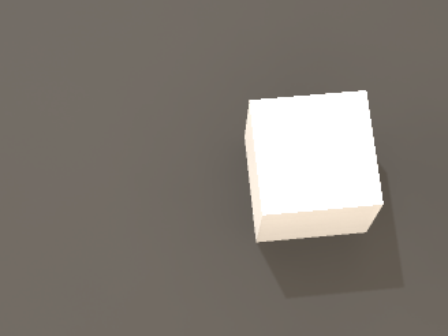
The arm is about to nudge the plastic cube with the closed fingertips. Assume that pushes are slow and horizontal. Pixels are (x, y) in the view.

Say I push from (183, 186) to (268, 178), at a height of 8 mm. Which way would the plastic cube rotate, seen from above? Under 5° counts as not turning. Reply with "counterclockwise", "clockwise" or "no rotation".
no rotation
